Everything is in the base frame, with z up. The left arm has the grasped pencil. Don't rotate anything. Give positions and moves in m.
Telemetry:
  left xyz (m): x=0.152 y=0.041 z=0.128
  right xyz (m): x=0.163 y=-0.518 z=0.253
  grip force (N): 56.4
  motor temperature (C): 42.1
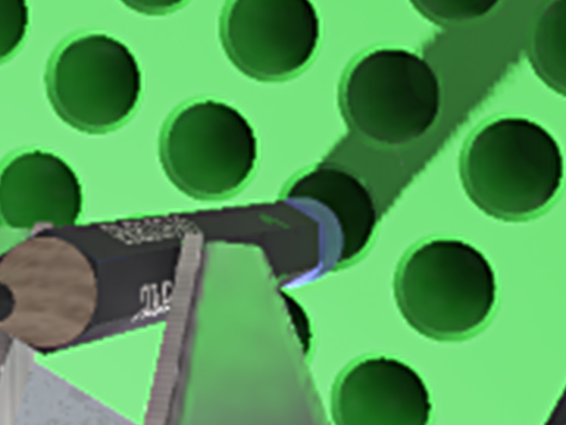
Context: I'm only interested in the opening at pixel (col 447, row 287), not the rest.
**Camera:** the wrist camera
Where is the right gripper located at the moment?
x=0.163 y=-0.518 z=0.253
